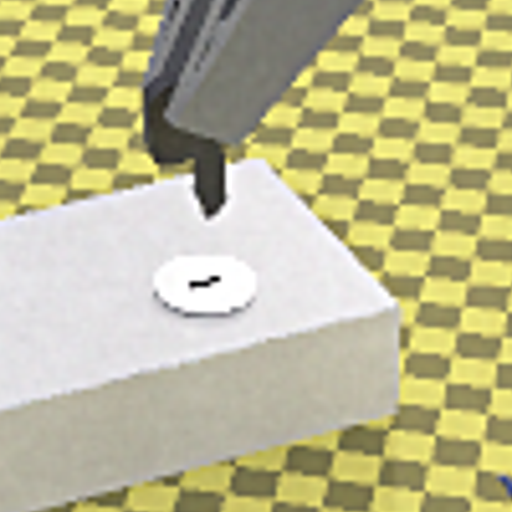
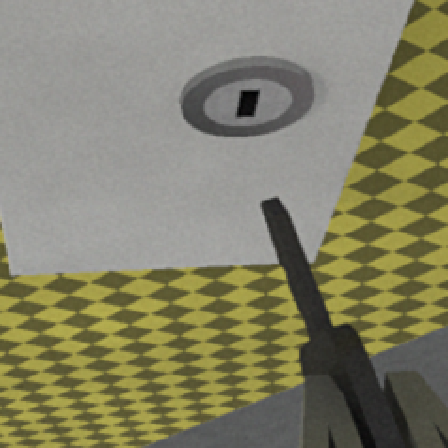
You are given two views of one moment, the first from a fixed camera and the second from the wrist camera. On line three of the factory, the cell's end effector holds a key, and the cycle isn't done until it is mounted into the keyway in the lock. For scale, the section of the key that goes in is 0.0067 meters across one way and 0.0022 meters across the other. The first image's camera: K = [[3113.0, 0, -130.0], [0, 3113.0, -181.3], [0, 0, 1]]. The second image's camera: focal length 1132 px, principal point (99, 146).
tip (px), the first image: (209, 213)
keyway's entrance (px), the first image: (204, 282)
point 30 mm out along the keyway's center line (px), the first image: (205, 148)
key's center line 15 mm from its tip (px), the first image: (205, 162)
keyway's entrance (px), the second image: (247, 103)
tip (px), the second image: (268, 200)
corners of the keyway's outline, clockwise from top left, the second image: (240, 90), (260, 89), (254, 116), (235, 117)
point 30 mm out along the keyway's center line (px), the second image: (272, 295)
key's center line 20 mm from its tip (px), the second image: (322, 338)
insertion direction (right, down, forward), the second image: [-0.05, -0.86, 0.50]
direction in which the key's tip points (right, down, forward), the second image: [-0.31, -0.90, 0.32]
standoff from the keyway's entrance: 16.1 mm
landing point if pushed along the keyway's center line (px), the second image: (255, 102)
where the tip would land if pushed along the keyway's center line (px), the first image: (208, 285)
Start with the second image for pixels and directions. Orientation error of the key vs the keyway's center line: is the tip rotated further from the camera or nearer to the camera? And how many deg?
13° nearer
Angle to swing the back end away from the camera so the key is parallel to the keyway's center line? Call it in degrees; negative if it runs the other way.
-13
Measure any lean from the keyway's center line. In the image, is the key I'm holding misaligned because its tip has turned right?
No
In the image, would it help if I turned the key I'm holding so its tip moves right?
Yes
